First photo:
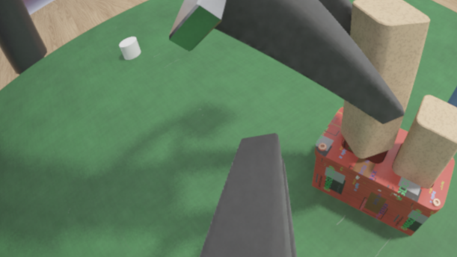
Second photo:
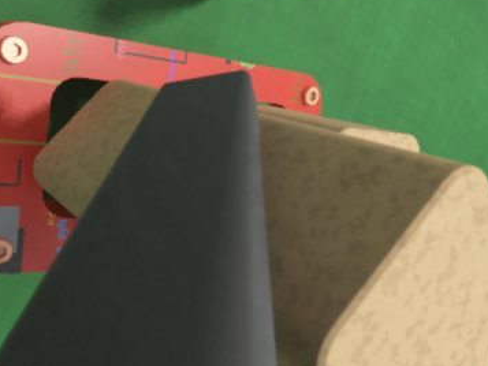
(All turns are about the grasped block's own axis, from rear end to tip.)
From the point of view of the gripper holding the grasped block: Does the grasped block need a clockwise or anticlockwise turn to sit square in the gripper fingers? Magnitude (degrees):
clockwise, 19°
